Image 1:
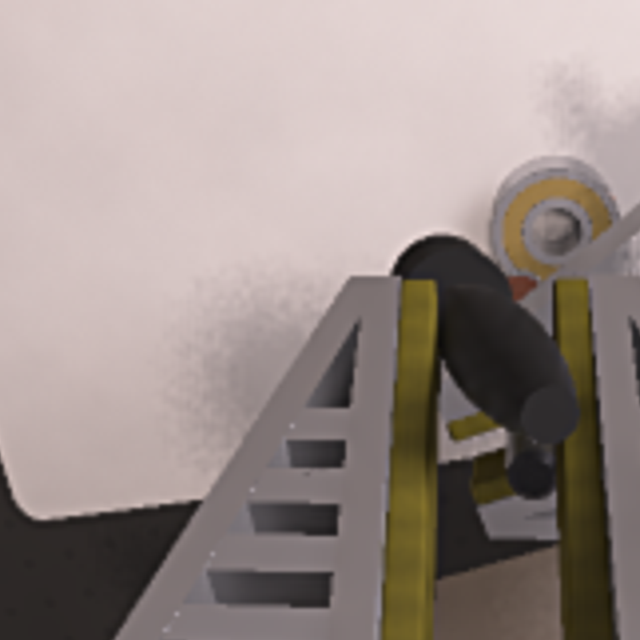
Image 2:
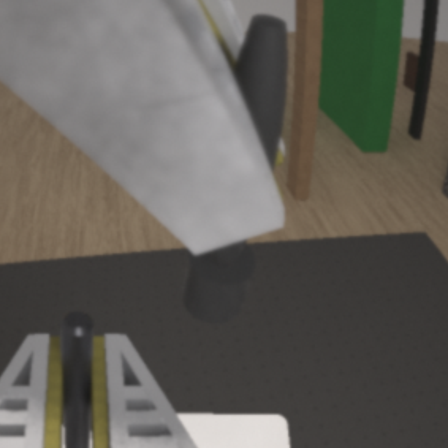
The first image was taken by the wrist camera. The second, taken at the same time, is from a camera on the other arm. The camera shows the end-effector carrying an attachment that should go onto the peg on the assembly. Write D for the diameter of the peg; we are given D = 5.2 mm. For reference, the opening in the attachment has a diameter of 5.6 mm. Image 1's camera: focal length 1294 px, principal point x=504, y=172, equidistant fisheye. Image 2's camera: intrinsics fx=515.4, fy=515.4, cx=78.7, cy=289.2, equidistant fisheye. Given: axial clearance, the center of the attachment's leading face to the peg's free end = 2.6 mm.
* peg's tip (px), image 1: x=534, y=477
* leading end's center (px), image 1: x=440, y=286
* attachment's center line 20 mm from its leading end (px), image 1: x=478, y=331
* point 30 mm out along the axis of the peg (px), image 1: x=545, y=610
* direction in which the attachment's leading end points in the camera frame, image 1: [-0.19, -0.08, 0.98]
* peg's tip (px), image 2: x=76, y=319
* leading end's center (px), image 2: x=212, y=299
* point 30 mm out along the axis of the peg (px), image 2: x=75, y=133
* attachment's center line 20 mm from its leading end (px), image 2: x=235, y=201
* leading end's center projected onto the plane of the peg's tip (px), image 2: x=209, y=311
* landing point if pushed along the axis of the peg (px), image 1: x=442, y=281
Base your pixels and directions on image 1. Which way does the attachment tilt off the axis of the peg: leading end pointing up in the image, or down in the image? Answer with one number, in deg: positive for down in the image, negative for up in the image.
+1
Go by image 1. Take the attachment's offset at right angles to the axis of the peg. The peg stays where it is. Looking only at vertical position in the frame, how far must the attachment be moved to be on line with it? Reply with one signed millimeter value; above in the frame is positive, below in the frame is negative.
-19 mm
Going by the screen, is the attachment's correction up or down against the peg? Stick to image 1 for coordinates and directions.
The correction is down on the screen.
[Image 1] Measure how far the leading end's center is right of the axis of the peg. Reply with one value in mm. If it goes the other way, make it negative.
-9
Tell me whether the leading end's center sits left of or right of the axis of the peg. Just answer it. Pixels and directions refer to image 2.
right
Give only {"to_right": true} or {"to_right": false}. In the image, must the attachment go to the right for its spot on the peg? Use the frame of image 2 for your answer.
{"to_right": false}
